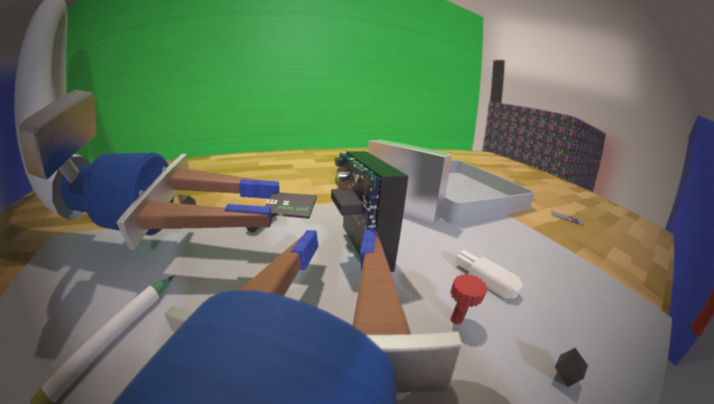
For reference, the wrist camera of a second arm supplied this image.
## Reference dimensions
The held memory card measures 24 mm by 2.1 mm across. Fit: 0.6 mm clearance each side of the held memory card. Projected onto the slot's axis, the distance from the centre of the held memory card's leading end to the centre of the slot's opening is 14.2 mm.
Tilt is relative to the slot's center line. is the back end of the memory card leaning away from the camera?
yes
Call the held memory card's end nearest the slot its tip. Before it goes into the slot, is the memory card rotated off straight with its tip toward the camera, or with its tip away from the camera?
It's rotated with its tip toward the camera.
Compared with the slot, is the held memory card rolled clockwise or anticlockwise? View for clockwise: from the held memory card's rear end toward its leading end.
clockwise
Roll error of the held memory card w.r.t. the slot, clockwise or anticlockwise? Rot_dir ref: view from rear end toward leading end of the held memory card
clockwise
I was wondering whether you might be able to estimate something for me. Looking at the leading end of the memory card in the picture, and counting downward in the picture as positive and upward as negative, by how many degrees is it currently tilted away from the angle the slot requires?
+9°
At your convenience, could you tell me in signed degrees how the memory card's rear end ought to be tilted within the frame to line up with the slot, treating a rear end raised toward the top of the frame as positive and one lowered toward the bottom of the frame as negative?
-9°
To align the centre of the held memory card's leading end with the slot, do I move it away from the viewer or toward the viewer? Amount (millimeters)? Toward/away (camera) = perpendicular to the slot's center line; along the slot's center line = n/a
Hard to tell from this view: probably between 10.0 mm toward and 2.0 mm away. A closer look or another angle would help.
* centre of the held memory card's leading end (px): (313,206)
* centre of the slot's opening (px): (335,201)
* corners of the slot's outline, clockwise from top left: (331,192), (340,207), (340,212), (331,197)
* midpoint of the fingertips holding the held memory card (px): (274,202)
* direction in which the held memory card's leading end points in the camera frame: [1.00, 0.08, -0.03]
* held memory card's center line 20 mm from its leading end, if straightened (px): (282,208)
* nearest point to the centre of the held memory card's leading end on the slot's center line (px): (314,203)
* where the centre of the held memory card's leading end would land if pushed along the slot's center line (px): (334,204)
